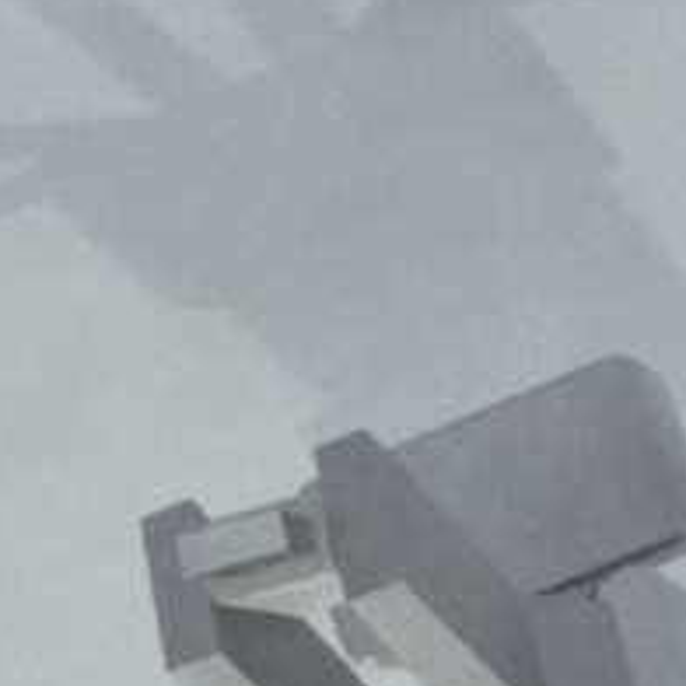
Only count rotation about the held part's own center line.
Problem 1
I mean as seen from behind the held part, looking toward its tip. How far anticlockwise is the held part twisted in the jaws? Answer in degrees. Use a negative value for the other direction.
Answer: 6
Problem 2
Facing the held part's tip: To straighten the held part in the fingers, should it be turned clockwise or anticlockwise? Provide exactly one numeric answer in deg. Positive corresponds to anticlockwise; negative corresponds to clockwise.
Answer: 6
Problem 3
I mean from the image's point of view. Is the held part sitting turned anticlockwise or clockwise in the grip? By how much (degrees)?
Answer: Clockwise, 6°
